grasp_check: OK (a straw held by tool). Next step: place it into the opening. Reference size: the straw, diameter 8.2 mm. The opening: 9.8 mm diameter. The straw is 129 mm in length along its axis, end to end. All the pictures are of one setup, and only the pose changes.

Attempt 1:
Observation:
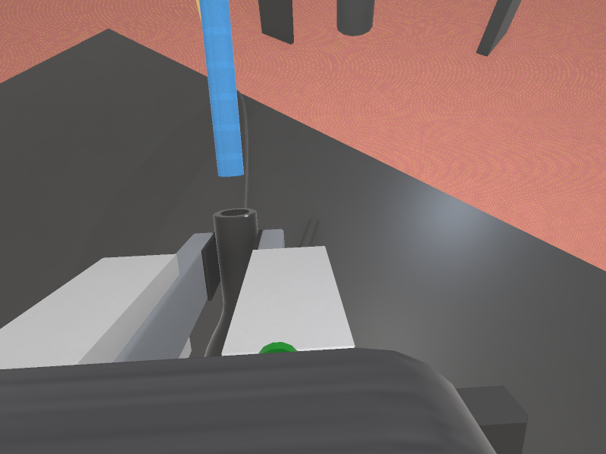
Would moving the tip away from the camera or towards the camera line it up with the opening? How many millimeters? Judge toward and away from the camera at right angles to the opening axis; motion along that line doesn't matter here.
0.0 mm
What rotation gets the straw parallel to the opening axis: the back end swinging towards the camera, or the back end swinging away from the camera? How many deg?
Away, 0.4°

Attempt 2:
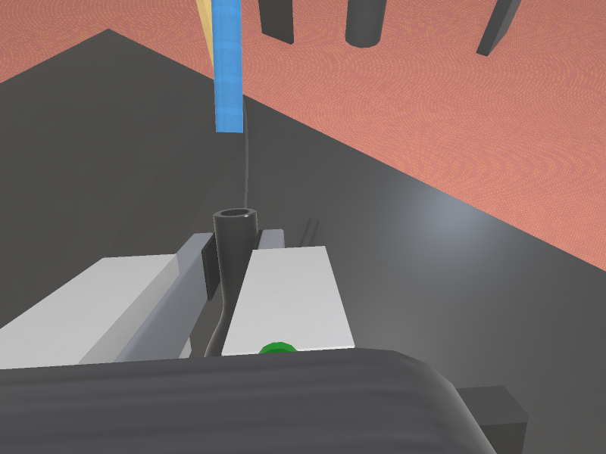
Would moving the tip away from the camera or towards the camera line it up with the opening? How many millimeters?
Away, 2.4 mm

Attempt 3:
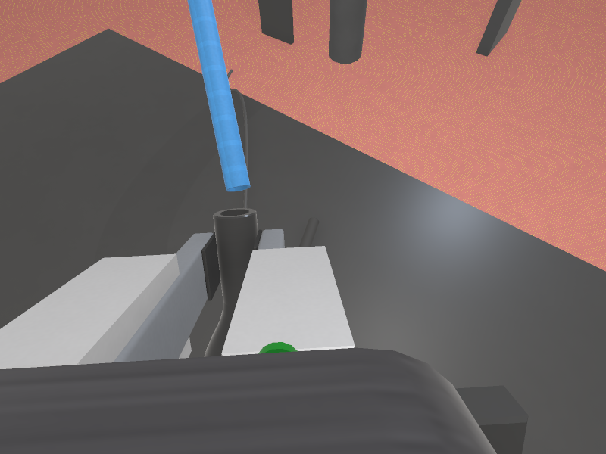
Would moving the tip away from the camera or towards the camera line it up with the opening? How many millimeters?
Towards, 3.5 mm
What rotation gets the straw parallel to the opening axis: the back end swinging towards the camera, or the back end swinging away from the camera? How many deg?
Towards, 20.0°

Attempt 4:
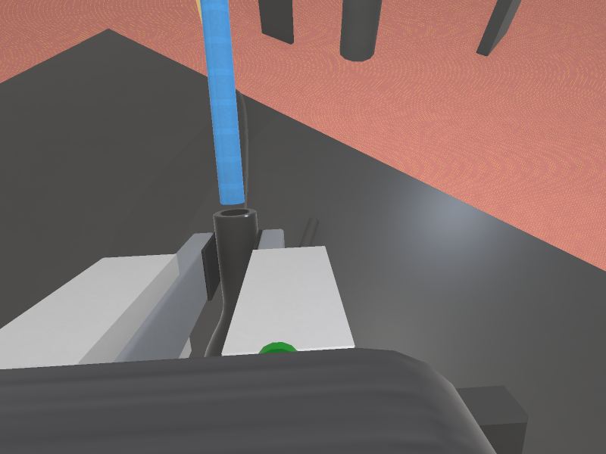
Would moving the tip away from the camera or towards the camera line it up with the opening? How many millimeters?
Towards, 4.5 mm
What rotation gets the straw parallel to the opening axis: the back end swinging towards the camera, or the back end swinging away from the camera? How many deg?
Towards, 0.5°

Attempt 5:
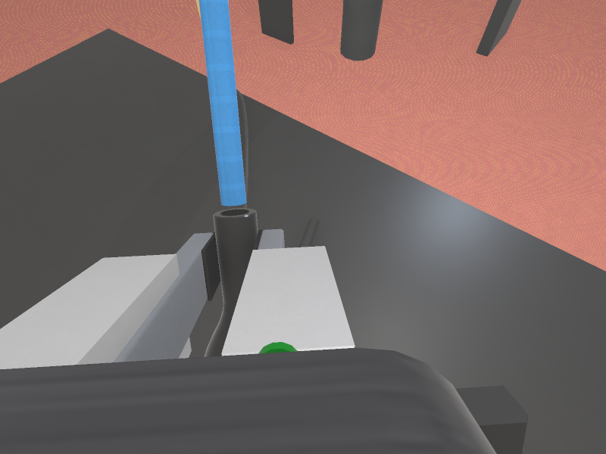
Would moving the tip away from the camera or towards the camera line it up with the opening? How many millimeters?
0.0 mm
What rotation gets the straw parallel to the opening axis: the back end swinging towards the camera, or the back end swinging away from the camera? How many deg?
0.0°
